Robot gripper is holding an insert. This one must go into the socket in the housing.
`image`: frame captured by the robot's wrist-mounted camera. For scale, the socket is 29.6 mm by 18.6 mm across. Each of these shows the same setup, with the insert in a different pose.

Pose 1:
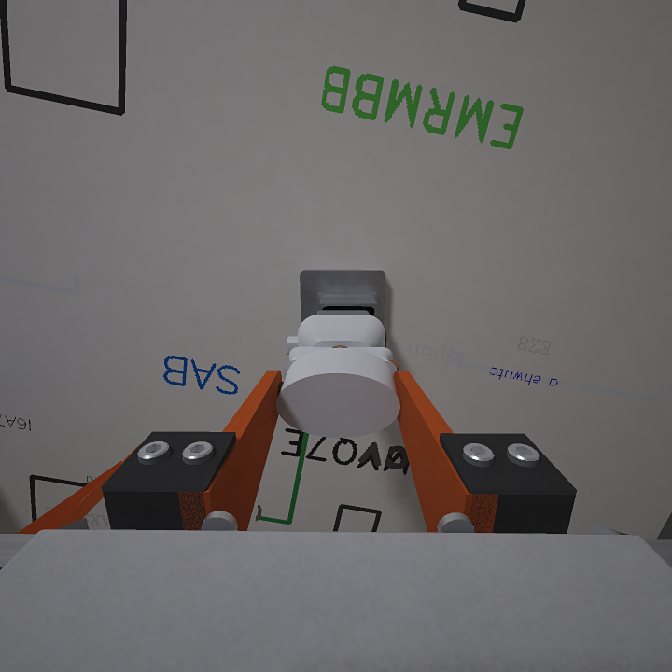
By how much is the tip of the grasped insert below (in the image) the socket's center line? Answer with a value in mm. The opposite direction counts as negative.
0.0
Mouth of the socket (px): (348, 322)
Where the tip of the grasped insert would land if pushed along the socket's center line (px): (342, 322)

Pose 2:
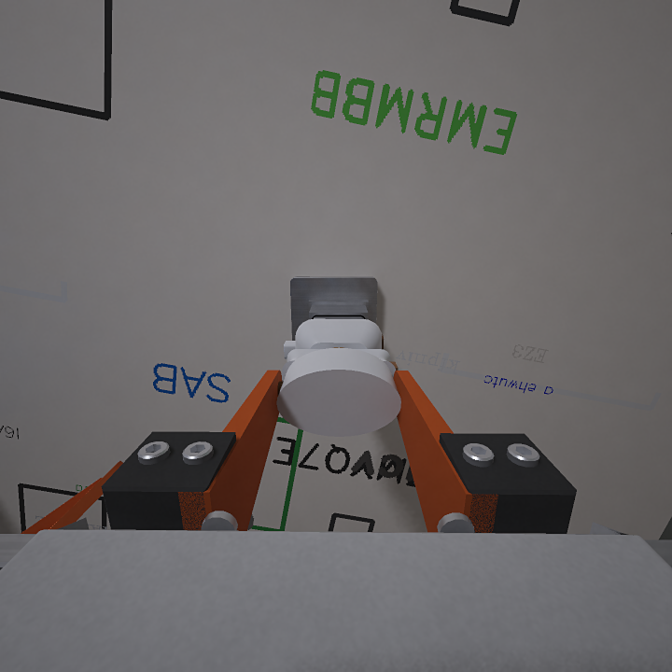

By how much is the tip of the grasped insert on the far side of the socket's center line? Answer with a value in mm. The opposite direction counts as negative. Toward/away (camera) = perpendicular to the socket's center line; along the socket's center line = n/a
0.0
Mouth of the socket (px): (338, 331)
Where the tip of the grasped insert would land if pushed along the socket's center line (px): (338, 331)

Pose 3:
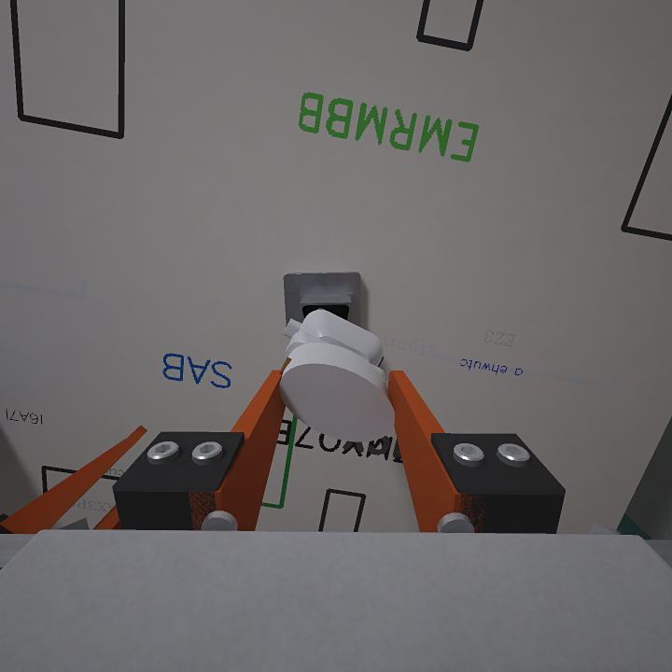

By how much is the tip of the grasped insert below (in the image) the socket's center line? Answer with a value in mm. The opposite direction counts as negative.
0.0
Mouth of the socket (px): (325, 319)
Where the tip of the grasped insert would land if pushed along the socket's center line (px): (335, 319)

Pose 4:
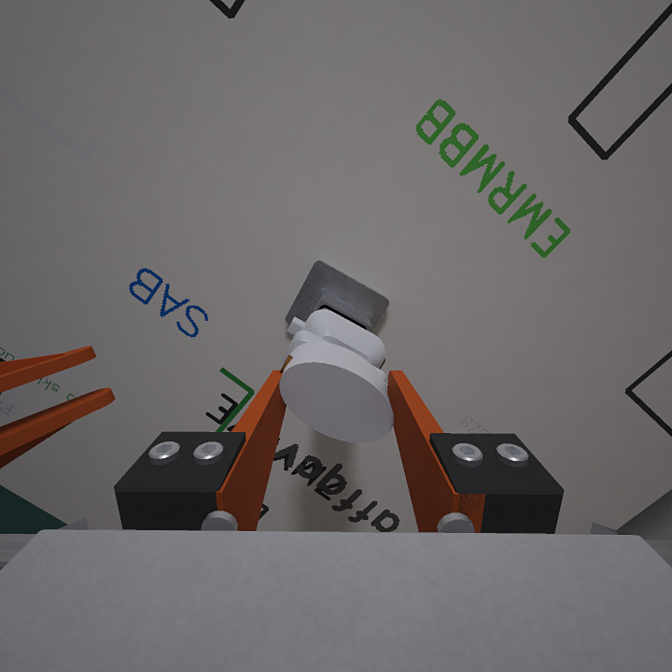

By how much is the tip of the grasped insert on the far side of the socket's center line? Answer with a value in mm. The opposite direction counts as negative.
0.1
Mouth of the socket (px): (337, 329)
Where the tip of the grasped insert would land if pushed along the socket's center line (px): (338, 329)

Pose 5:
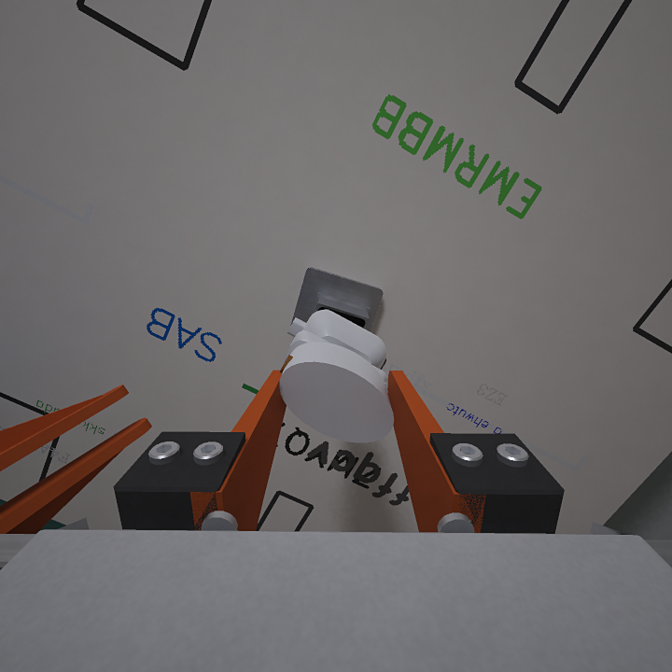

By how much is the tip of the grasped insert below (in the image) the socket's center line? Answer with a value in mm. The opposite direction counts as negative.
-1.9
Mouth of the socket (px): (338, 327)
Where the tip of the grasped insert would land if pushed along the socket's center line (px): (339, 324)

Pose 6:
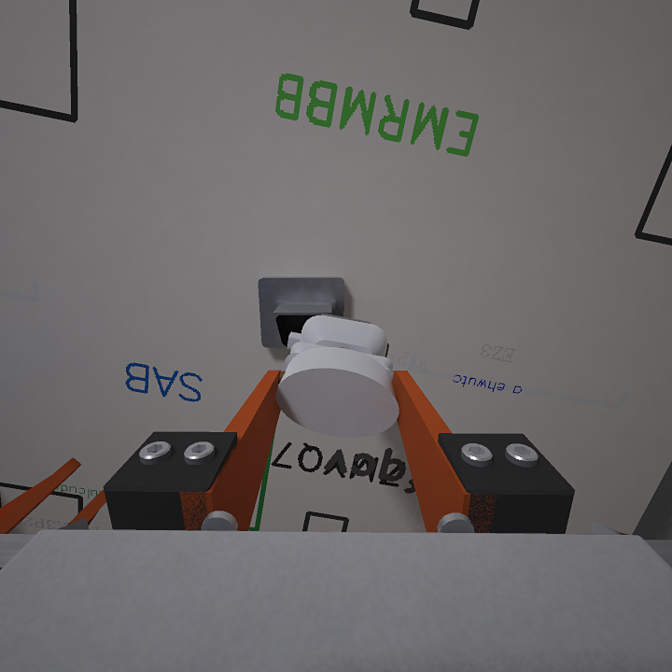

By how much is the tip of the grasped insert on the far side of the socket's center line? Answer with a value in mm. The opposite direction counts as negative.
-3.7
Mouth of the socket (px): (302, 331)
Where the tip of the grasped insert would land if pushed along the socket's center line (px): (343, 330)

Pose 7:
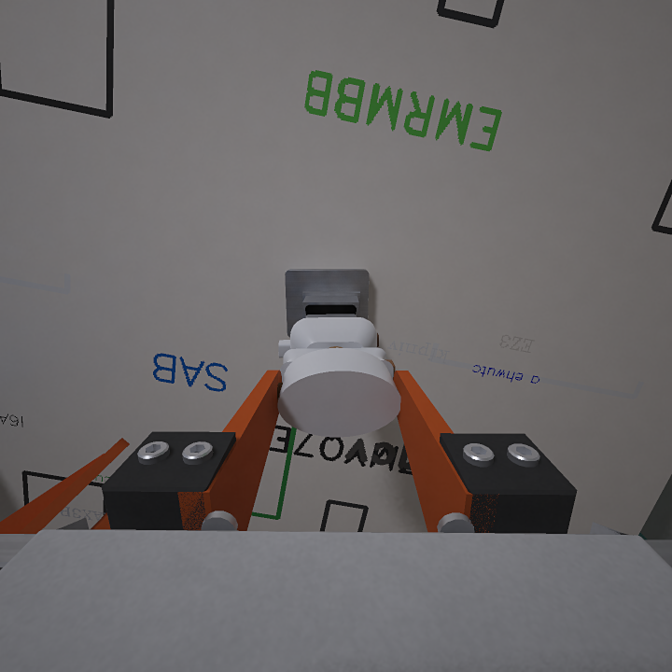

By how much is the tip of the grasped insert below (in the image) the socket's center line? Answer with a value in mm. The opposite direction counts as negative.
2.3
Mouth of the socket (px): (330, 320)
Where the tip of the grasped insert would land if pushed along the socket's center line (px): (331, 324)

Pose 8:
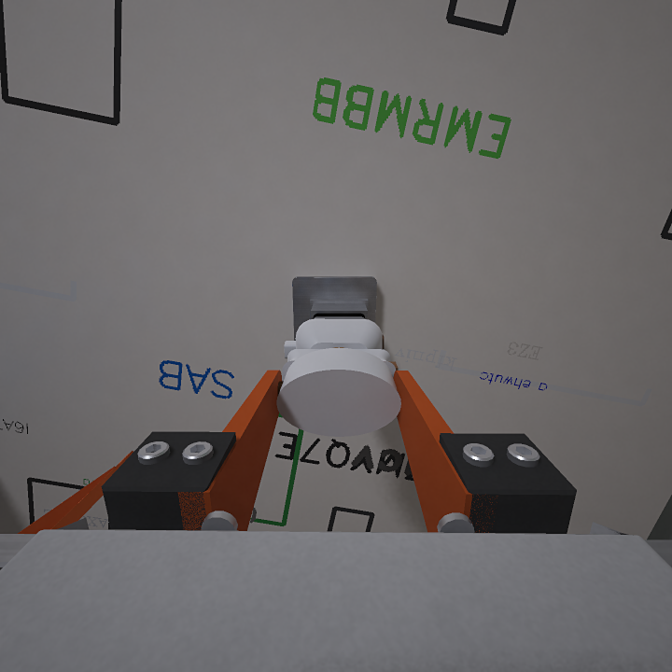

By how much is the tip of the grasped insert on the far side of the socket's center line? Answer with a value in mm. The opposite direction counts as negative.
-0.6
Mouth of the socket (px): (339, 328)
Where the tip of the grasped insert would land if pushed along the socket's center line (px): (339, 327)
